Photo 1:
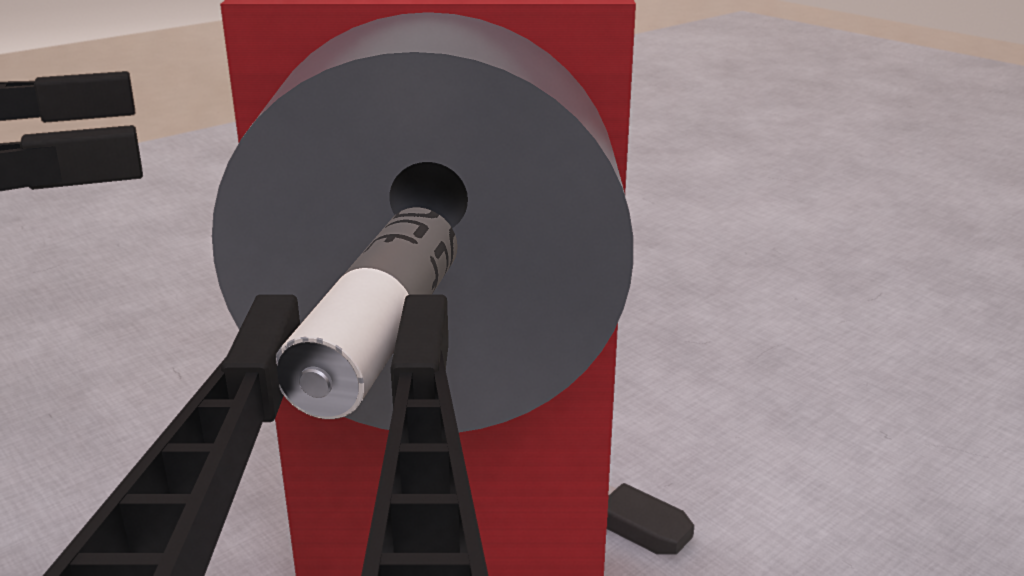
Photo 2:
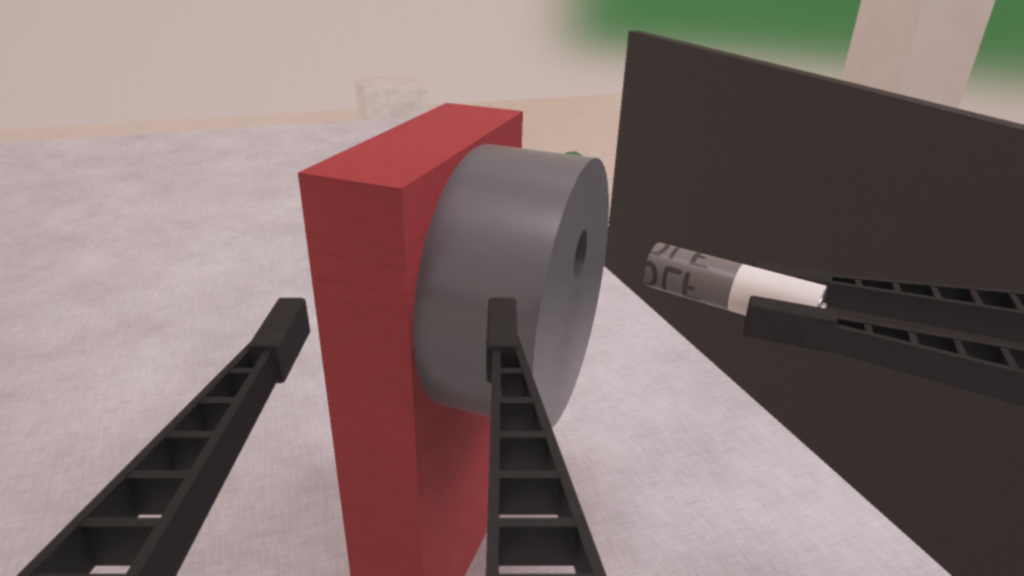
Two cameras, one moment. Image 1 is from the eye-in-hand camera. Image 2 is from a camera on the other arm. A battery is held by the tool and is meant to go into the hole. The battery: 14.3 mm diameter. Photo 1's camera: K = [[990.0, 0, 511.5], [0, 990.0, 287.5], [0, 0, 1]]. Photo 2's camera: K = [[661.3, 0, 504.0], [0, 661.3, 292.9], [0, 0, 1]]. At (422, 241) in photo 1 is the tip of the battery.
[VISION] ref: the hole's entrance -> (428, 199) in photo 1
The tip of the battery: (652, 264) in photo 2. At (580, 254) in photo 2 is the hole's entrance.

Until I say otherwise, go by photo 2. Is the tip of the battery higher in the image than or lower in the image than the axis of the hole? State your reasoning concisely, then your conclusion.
Tip at (652, 264), hole at (580, 254)
Gap along the axis ≈ 23.3 mm
Pushed straight in, it lands at (581, 251)
Its miss has a component of 2.7 px up in the image
Scale that way ≈ 3.06 px/mm
Offset = 2.7 / 3.06 = 0.9 mm
Answer: higher

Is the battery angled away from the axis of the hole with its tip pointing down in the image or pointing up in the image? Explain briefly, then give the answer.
Tip at (652, 264)
30 mm back along its center line: (747, 290)
If it were straight, that would be at (751, 281)
The difference has a component of 10.1 px down in the image
At about 3.35 px/mm, that's 10.1 / 3.35 = 3.0 mm
Its tail end leans asin(3.0 / 30) = 6° that way, so its tip points up in the image
Answer: up

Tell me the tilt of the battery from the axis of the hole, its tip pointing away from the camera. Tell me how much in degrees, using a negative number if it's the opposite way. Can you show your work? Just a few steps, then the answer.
If it were straight, the battery would be seen about 85° from end-on
It's seen about 73° from end-on
Its tail end leans 85 - 73 = 12° toward the camera, so its tip points away from the camera
Answer: 12
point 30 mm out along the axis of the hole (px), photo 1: (416, 260)
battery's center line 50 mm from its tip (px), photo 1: (317, 380)
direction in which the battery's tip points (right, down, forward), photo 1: [0.23, -0.45, 0.86]
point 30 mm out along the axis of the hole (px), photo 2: (673, 270)
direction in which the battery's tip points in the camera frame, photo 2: [-0.83, -0.28, 0.48]
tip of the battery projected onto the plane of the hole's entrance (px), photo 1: (430, 195)
